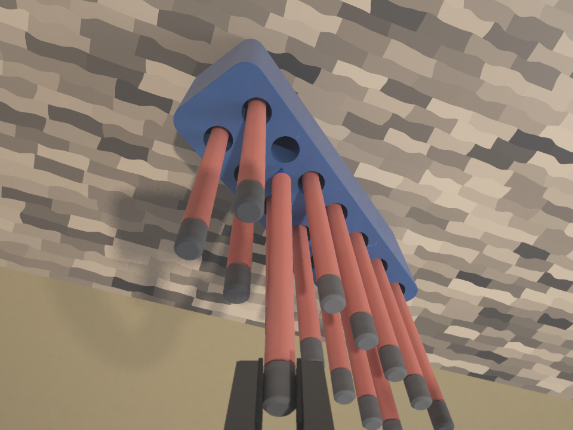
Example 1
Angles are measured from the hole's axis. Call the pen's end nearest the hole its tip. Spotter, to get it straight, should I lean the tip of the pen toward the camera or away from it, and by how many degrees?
Away from the camera, 4°

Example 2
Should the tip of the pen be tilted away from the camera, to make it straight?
Yes

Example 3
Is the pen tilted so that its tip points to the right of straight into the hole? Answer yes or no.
yes

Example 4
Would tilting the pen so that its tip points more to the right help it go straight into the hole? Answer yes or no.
no

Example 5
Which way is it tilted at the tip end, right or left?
right

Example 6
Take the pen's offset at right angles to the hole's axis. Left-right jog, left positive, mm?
-2.3 mm

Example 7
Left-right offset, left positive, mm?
2.3 mm

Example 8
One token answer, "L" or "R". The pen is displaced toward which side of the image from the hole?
L

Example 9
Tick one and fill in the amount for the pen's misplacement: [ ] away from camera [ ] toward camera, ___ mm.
Away from camera, 8.7 mm
